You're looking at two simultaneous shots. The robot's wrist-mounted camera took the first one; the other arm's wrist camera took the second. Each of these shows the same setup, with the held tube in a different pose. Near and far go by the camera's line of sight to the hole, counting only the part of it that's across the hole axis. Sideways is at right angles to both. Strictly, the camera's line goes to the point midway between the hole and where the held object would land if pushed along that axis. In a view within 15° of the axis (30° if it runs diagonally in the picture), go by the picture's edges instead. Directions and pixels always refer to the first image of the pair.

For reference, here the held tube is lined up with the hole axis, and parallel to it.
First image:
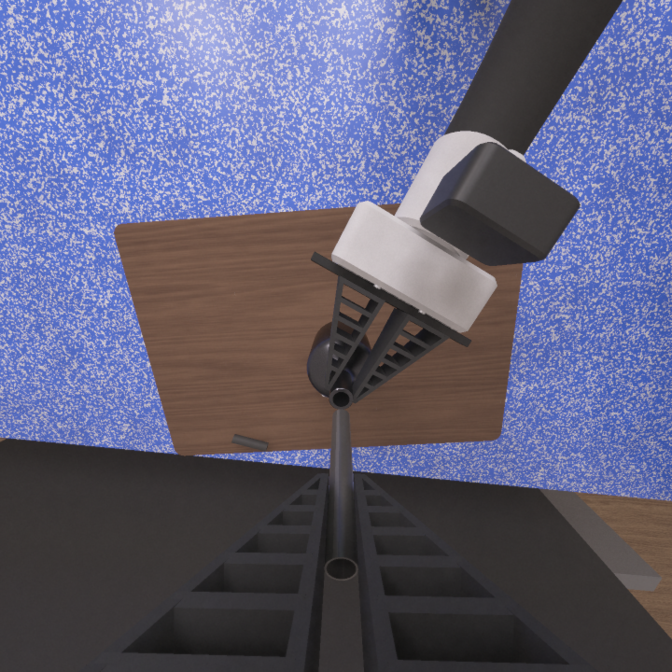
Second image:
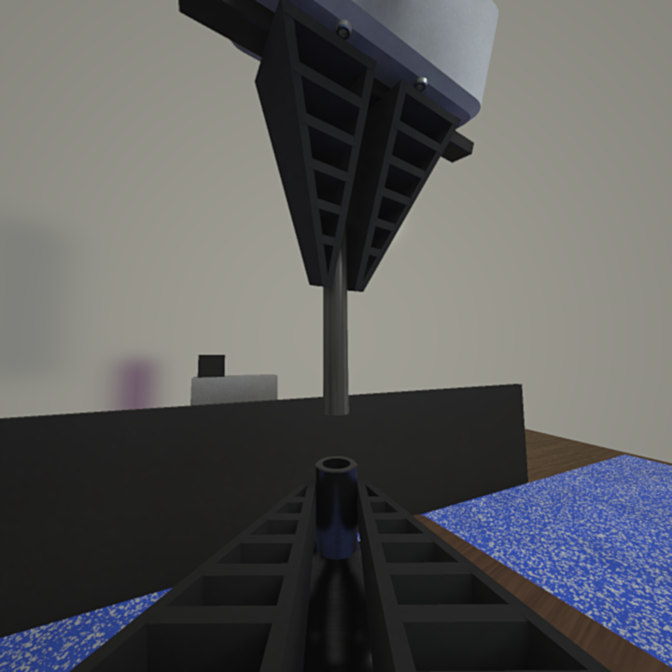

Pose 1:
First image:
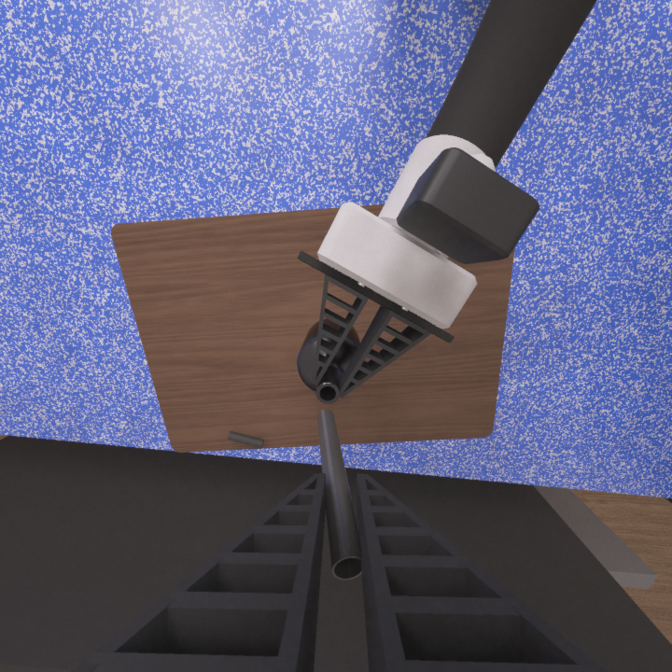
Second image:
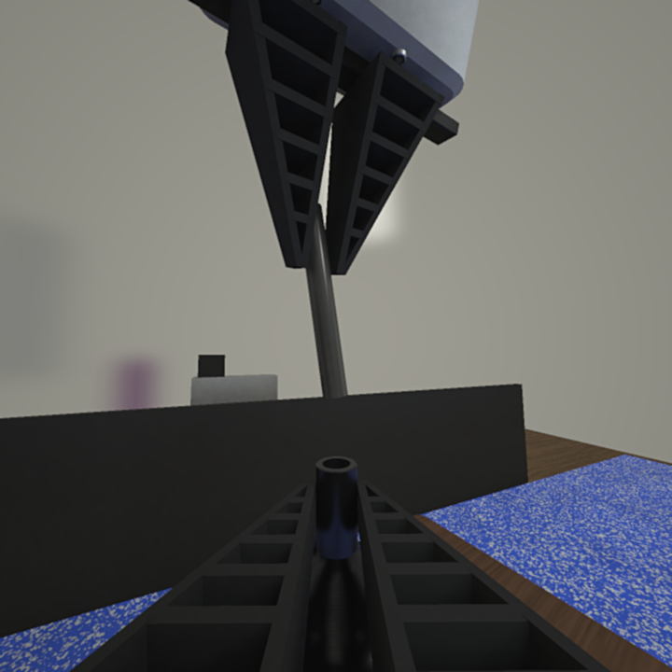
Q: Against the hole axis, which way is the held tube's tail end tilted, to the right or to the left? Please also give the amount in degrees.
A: Right, 8.4°
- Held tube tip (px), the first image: (325, 416)
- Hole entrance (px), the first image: (327, 393)

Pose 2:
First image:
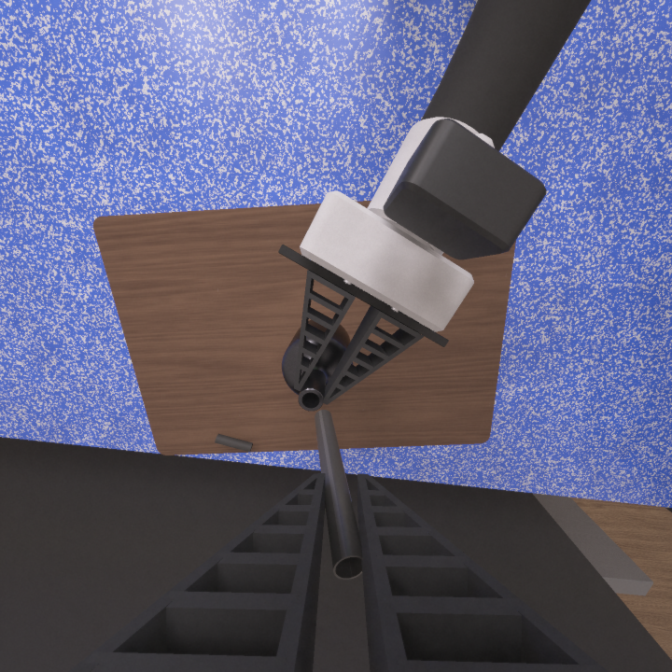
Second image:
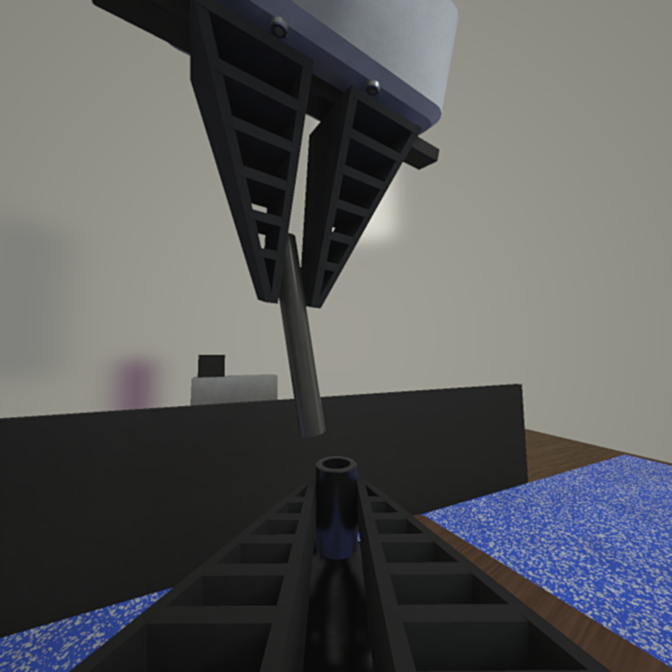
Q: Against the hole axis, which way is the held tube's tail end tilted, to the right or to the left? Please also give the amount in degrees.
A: Right, 9.6°
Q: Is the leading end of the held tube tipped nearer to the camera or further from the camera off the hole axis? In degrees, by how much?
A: Further, 1.6°
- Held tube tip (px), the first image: (323, 417)
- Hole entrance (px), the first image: (310, 400)

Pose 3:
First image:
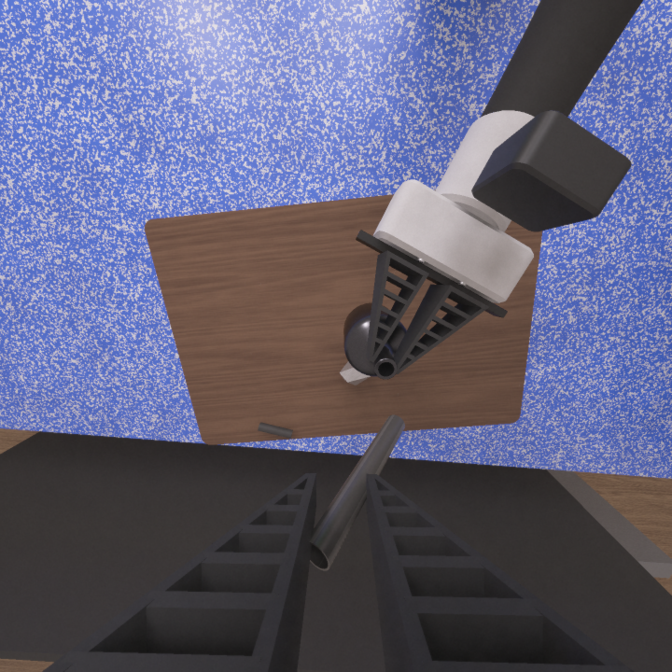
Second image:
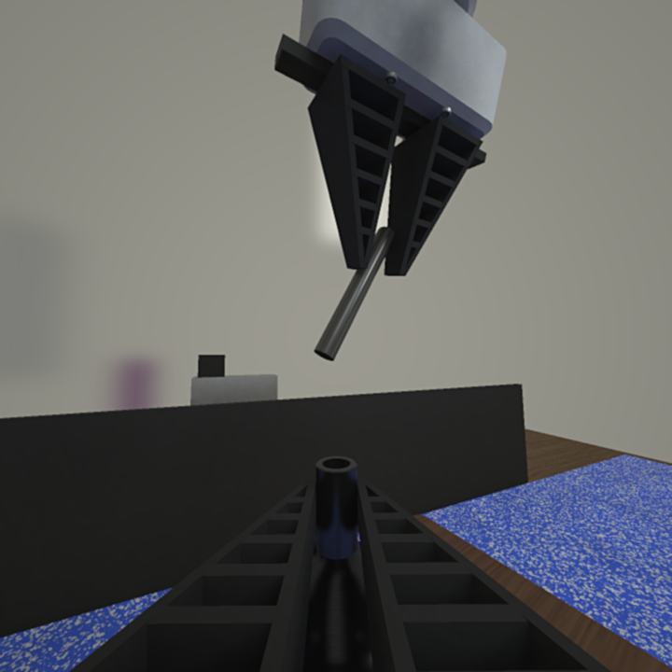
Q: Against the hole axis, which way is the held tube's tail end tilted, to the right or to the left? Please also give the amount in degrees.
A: Left, 27.9°
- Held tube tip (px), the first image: (395, 423)
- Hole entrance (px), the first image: (386, 369)

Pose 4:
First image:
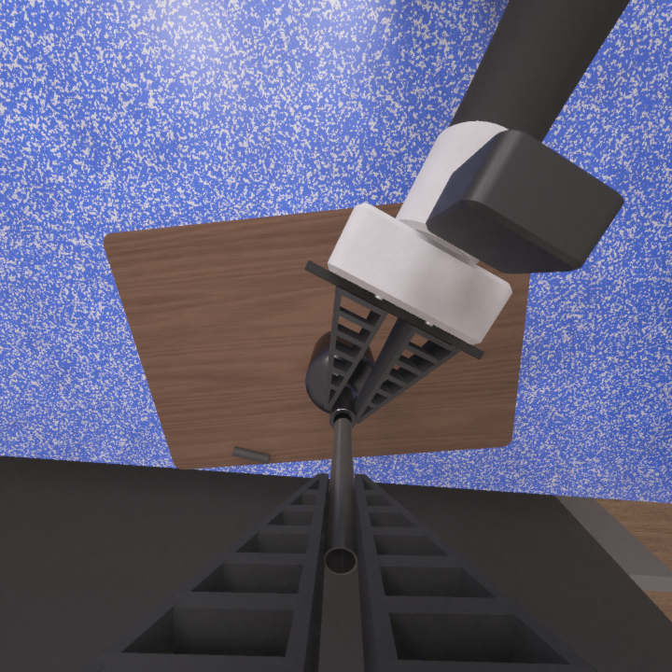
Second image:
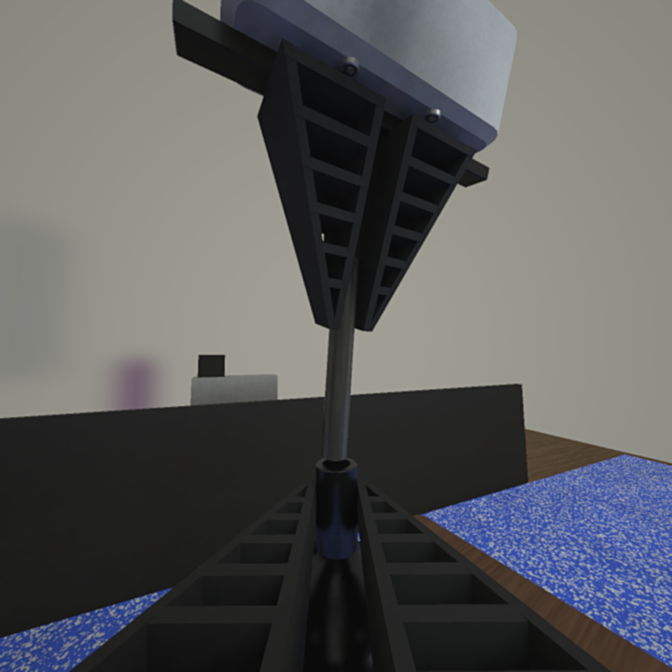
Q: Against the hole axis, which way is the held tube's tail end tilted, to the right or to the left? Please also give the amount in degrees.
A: Left, 0.9°
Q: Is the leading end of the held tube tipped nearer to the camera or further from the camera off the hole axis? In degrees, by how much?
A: Further, 6.9°
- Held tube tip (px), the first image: (342, 426)
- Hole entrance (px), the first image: (342, 420)
